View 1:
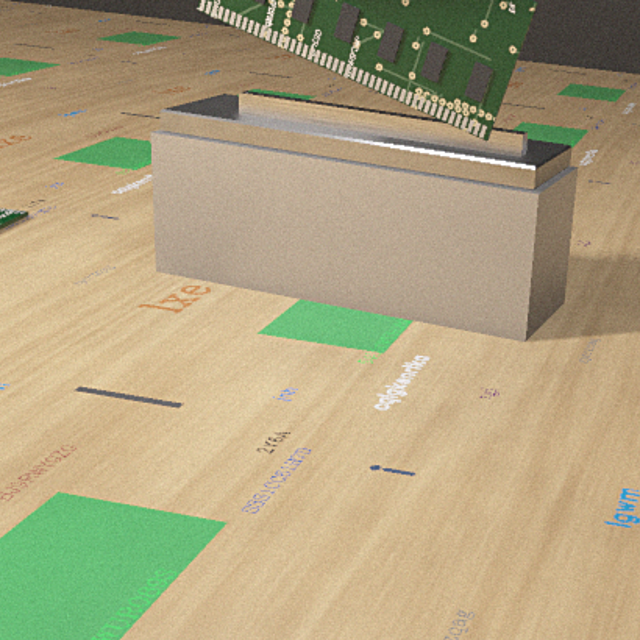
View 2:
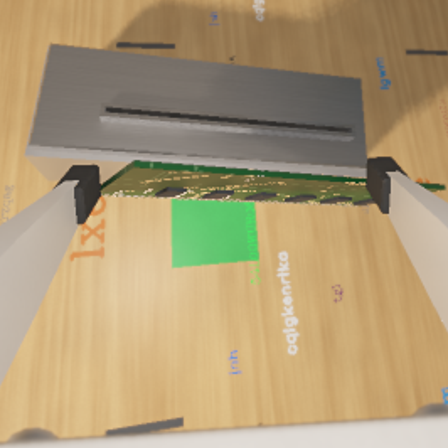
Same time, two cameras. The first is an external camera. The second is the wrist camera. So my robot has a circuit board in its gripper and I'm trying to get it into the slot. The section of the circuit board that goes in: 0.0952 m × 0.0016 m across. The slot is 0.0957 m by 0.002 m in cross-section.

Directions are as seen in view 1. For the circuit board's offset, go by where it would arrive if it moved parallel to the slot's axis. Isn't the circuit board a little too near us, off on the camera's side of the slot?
Yes
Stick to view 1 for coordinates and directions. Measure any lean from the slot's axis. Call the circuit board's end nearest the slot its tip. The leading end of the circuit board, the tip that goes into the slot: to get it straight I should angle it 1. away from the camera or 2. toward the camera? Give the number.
2
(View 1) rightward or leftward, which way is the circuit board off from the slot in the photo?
leftward
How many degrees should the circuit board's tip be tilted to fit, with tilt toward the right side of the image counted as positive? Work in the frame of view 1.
15°
